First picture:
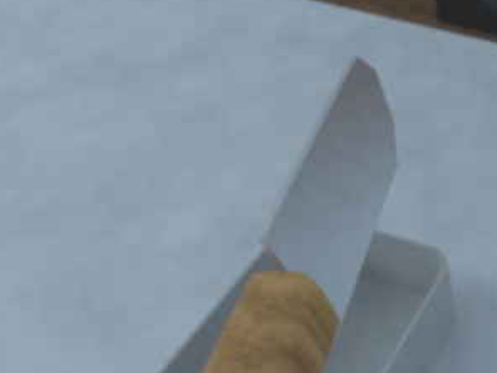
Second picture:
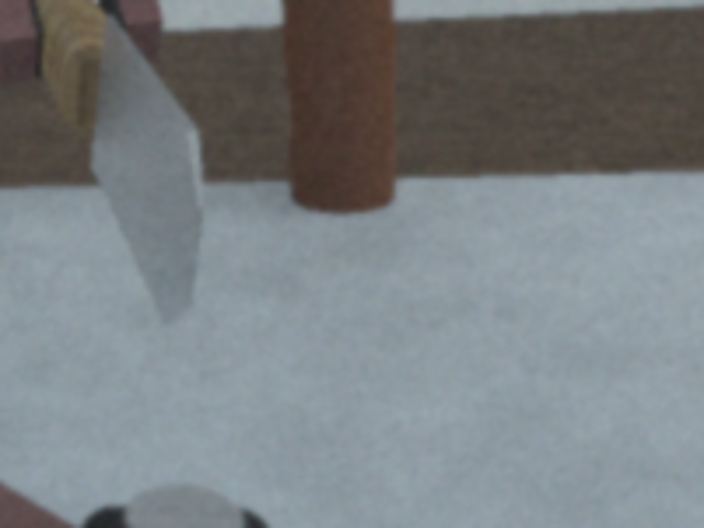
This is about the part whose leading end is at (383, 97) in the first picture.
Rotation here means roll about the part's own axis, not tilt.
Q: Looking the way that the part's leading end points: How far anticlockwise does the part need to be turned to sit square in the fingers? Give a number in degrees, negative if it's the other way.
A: -9
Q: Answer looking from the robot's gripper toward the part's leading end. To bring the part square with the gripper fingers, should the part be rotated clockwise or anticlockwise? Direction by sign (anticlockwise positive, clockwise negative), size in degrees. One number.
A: -9
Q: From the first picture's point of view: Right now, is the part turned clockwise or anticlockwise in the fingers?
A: anticlockwise
